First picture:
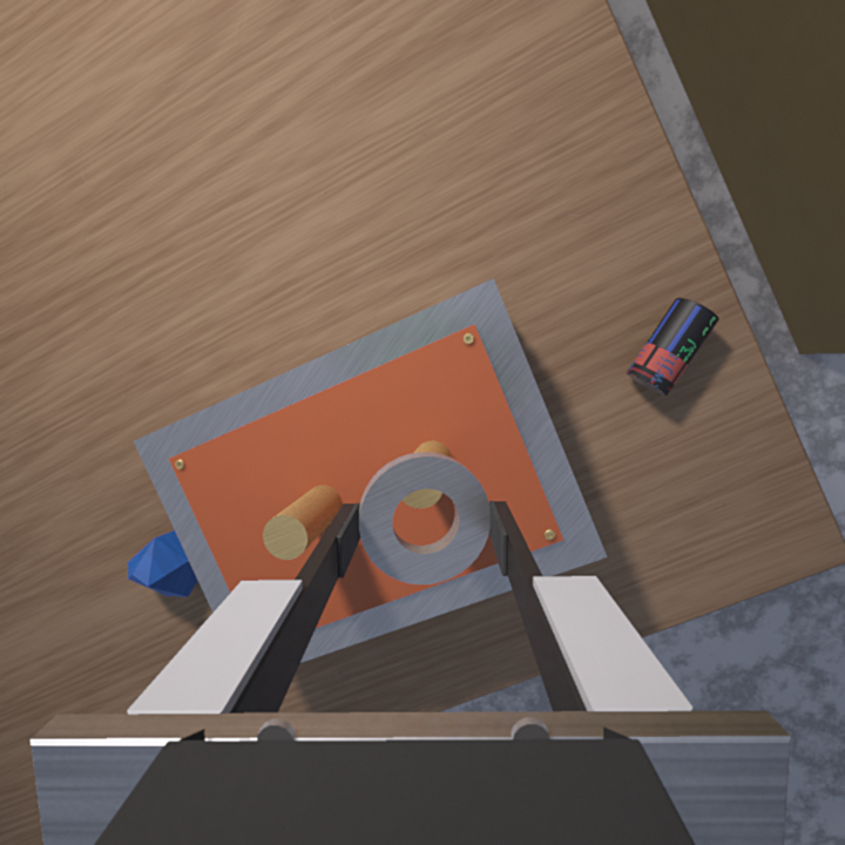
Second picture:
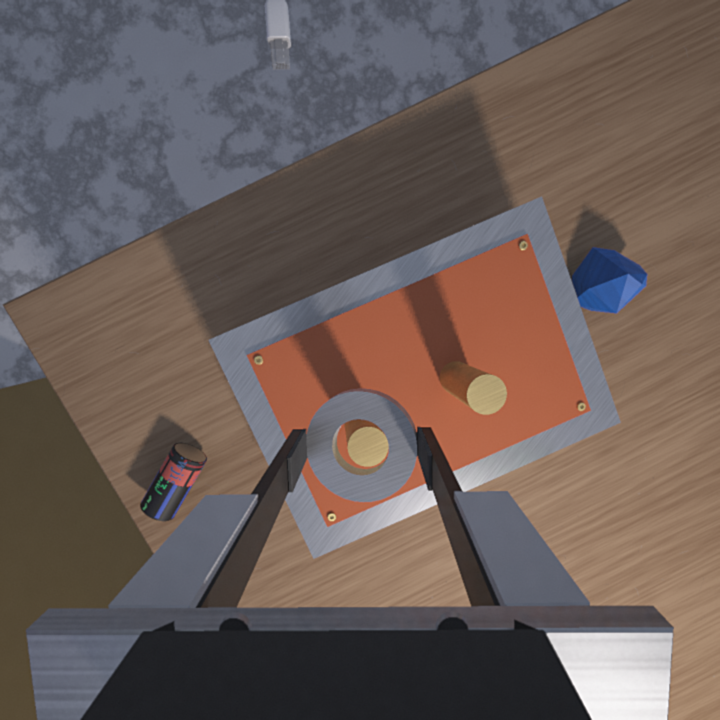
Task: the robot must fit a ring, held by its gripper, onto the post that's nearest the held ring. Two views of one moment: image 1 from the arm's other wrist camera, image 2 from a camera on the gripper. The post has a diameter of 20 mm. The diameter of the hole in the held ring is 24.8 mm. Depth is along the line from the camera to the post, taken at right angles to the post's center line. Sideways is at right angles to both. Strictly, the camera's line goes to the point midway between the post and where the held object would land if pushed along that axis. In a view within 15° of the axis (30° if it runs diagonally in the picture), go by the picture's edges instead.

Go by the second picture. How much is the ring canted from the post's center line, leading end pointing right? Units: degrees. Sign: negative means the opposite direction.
14.1
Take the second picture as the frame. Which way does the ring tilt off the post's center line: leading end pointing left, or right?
Right
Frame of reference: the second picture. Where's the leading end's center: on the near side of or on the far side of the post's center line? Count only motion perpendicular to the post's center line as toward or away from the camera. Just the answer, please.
Near side
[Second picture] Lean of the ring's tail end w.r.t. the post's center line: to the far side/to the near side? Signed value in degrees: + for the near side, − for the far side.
5.3
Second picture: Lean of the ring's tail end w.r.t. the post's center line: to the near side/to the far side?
Near side
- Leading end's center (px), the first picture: (423, 514)
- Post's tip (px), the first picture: (419, 484)
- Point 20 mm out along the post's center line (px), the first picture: (412, 497)
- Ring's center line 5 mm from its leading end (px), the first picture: (424, 518)
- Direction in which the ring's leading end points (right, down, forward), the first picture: [-0.14, -0.14, 0.98]
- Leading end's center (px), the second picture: (363, 442)
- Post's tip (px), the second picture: (368, 446)
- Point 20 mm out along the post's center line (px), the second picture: (372, 461)
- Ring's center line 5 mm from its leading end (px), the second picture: (361, 445)
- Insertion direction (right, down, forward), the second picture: [-0.07, -0.12, 0.99]
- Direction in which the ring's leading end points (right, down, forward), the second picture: [0.19, -0.09, 0.98]
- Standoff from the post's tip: 16.1 mm
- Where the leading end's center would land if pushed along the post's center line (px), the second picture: (360, 432)
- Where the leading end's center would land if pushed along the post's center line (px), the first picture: (427, 503)
